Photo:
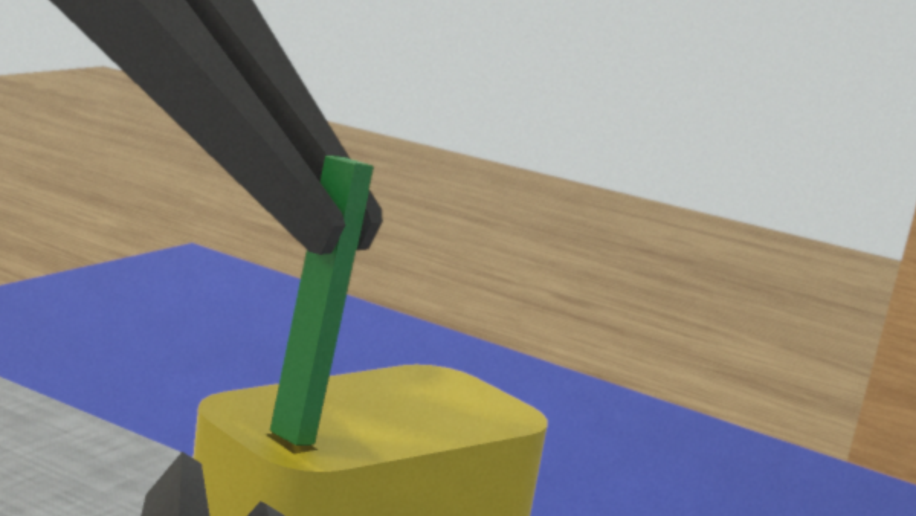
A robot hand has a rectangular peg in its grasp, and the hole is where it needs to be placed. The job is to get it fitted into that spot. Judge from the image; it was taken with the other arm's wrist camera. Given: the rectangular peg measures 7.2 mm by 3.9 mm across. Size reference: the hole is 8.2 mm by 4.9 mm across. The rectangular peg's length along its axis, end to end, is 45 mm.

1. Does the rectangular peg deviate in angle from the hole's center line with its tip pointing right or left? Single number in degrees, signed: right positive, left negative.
-4
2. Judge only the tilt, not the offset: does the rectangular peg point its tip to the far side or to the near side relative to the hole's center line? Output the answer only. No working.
Near side
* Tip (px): [291, 438]
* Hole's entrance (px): [291, 442]
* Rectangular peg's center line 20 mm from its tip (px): [316, 318]
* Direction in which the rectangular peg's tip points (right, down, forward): [-0.18, 0.96, 0.22]
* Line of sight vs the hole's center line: 67 deg
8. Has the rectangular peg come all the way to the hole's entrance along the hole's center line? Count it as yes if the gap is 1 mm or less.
Yes
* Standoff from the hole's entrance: 1 mm
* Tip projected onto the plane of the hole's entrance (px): [291, 442]
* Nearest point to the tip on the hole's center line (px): [291, 438]
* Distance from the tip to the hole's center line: 0 mm
